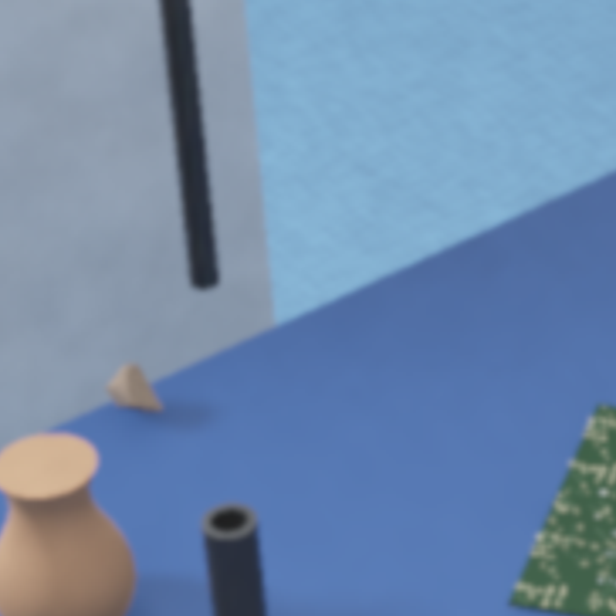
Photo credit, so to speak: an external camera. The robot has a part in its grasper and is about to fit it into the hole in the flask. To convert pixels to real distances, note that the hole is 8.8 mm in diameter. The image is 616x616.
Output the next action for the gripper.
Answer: It's lined up and straight, so slide it straight in.
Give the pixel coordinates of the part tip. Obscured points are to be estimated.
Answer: [204, 281]
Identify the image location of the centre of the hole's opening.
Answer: [229, 520]
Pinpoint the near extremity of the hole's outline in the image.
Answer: [230, 532]
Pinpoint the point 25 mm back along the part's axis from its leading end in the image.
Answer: [194, 182]
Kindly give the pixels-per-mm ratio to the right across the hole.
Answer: 4.5
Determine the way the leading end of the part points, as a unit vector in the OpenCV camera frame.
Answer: [-0.02, 0.82, 0.57]
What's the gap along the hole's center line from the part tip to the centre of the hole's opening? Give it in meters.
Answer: 0.0659 m
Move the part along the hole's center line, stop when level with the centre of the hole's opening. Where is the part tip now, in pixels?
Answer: [232, 521]
